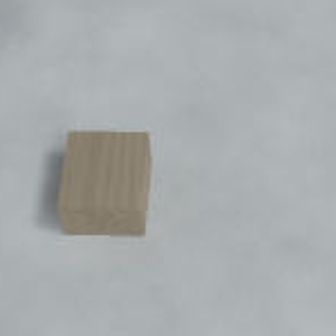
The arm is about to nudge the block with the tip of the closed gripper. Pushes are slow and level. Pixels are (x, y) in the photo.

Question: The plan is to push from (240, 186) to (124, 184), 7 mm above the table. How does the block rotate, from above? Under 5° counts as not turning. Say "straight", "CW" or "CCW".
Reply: straight
